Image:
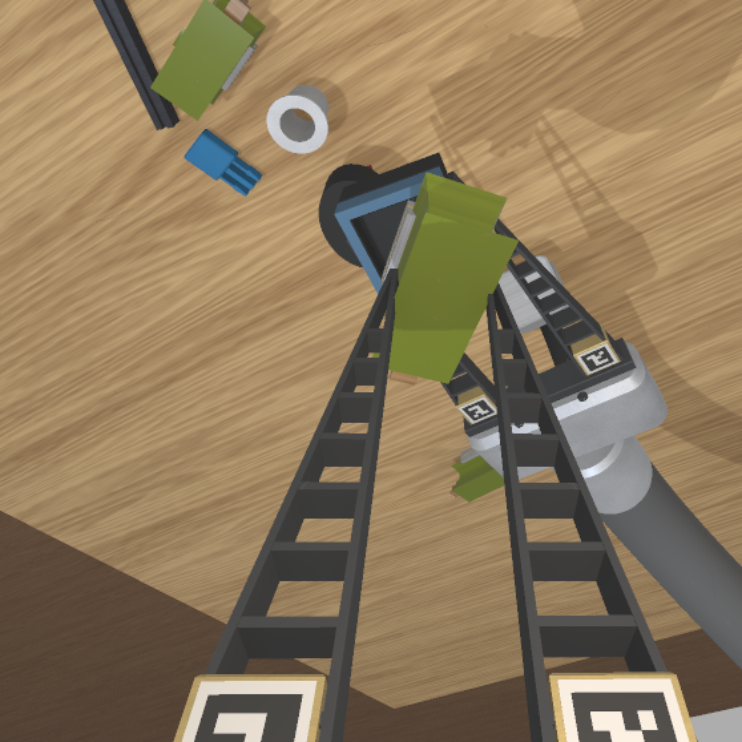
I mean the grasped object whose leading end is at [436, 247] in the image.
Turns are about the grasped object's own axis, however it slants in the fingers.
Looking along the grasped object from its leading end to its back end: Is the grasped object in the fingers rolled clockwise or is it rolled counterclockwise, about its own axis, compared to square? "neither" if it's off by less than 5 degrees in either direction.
counterclockwise

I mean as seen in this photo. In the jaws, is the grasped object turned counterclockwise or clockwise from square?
clockwise

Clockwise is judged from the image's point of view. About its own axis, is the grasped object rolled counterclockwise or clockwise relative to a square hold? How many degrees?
clockwise, 19 degrees

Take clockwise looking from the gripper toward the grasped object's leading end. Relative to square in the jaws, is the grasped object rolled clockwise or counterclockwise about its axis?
clockwise
